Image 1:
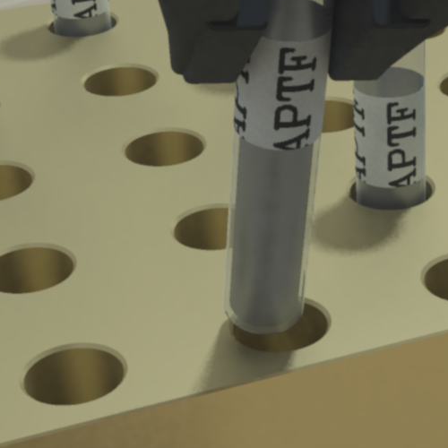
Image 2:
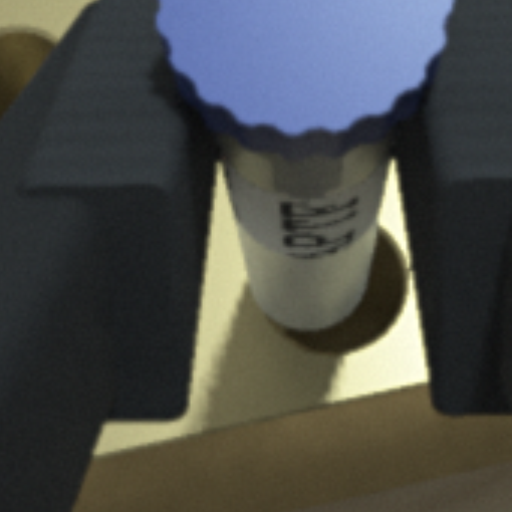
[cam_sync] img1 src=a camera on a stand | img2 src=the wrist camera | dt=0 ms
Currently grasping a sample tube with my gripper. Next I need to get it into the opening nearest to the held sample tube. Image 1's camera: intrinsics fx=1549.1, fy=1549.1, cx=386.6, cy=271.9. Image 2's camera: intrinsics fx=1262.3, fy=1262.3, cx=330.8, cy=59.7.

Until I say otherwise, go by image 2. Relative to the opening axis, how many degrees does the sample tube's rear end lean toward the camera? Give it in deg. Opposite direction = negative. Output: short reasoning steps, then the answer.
If it were straight, the sample tube would be seen about 21° from end-on
It's seen about 12° from end-on
Its rear end leans 21 - 12 = 9° toward the camera, so its lower end points away from the camera
Answer: +9
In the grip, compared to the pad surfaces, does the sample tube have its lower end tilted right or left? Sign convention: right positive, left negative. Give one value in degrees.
0
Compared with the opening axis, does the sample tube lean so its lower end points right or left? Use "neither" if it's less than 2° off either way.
Left
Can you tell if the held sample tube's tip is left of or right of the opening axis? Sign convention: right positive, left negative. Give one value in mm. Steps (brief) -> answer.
Lower end at [308, 271], opening at [334, 281]
Gap along the axis ≈ 2.8 mm
Pushed straight in, it lands at [310, 279]
Its miss has a component of 22.4 px left
Scale that way ≈ 8.67 px/mm
Offset = 22.4 / 8.67 = 2.6 mm
Answer: -2.6
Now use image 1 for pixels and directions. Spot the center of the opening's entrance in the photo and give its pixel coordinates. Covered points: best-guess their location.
[280, 322]
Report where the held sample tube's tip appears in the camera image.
[263, 310]
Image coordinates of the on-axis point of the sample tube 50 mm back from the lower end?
[283, 57]
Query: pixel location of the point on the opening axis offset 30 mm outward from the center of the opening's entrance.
[270, 167]
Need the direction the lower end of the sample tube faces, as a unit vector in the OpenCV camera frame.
[-0.11, 0.77, 0.63]
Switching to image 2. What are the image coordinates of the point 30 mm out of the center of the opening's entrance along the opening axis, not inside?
[307, 173]
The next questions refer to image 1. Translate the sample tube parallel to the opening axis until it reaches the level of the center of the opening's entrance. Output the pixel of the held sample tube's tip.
[264, 323]
